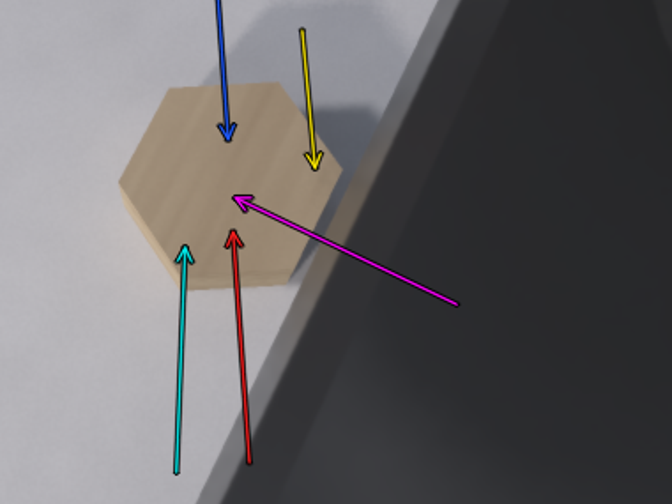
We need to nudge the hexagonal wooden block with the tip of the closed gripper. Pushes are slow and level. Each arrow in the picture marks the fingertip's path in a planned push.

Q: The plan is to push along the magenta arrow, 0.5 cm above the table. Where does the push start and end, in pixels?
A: From (457, 304) to (235, 197)

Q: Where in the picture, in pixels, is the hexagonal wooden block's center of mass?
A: (228, 188)

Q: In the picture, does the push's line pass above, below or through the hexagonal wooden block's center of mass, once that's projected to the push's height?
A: Through it

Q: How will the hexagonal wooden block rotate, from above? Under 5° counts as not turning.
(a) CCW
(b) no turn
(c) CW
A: b
